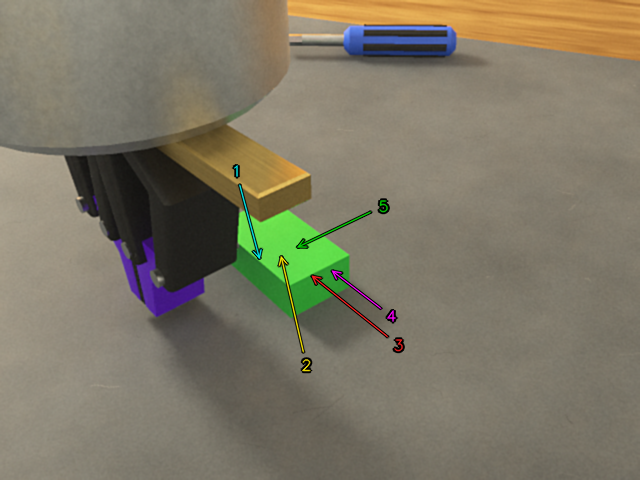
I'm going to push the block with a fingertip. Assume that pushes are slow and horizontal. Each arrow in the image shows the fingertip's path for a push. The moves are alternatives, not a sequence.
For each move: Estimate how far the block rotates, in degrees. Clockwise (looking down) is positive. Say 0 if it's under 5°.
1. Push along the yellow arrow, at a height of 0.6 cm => 0
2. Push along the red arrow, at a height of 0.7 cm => 0
